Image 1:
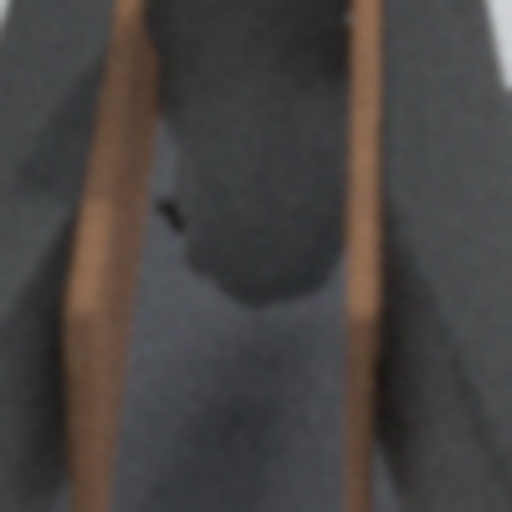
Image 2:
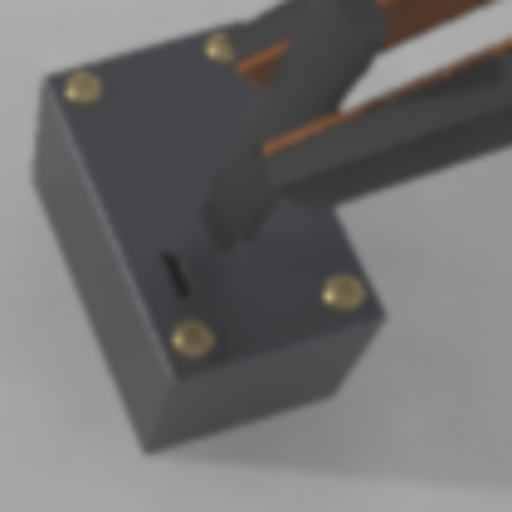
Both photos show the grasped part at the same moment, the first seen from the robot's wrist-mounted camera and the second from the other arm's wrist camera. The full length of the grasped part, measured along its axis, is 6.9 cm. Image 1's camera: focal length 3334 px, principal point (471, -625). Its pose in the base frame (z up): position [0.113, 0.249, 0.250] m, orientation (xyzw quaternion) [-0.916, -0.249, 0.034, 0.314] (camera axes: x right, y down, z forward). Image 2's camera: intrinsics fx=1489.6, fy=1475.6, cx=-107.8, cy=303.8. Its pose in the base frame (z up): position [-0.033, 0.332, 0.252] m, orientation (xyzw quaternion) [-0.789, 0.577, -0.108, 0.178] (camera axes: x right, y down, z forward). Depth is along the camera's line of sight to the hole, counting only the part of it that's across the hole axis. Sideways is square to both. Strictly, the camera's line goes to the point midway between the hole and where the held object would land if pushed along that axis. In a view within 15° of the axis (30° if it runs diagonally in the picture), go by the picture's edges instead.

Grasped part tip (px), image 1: (282, 293)
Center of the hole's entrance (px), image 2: (177, 274)

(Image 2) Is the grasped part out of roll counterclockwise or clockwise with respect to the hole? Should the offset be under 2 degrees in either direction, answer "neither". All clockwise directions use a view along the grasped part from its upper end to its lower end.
Counterclockwise
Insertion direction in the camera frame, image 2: [0.04, 0.41, 0.91]
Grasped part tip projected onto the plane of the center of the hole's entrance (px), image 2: (212, 244)

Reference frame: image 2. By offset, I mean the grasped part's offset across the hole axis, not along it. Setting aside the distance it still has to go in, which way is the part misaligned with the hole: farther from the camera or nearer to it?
Farther

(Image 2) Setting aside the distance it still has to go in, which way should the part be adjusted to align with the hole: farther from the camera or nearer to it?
Nearer
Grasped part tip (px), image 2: (215, 235)
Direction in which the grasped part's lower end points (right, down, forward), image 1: [-0.01, 0.55, 0.83]
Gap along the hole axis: 0.0032 m
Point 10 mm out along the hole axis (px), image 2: (187, 246)
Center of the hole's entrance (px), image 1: (223, 212)
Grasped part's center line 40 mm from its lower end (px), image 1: (256, 59)
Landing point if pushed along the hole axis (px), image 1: (280, 312)

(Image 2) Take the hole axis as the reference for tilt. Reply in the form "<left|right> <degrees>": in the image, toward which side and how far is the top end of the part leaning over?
right 5

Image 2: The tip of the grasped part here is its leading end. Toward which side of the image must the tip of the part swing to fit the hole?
Right

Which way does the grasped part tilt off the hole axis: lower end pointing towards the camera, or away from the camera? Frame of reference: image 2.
Away

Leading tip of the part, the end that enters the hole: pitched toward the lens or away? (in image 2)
Away
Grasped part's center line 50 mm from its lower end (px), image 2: (309, 84)
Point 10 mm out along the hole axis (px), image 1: (228, 152)
